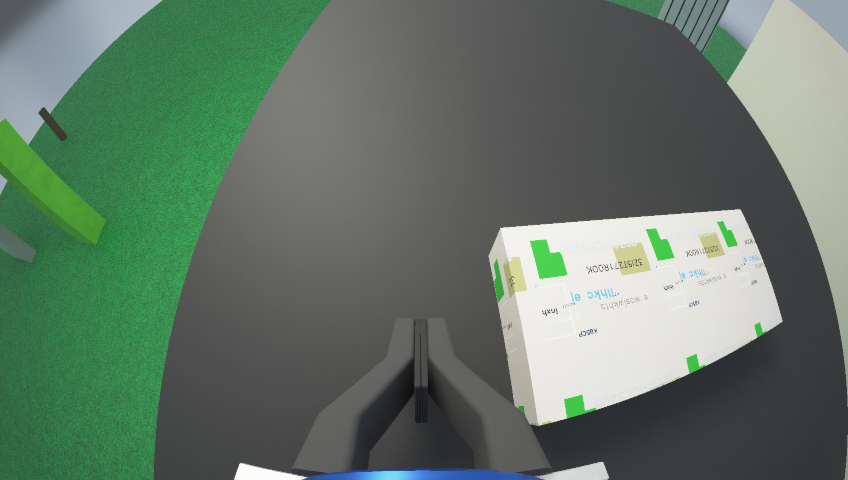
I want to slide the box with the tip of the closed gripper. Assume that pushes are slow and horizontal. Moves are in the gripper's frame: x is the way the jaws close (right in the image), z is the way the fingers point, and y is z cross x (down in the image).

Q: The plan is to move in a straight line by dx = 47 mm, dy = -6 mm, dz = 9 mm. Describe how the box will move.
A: It slides along with almost no turn.

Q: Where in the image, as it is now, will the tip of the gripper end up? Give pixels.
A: [534, 309]

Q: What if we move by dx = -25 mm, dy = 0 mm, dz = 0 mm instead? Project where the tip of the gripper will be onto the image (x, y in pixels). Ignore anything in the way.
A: [356, 337]

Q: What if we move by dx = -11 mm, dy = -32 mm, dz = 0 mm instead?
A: [388, 268]

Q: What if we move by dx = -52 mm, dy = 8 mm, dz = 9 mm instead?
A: [304, 334]
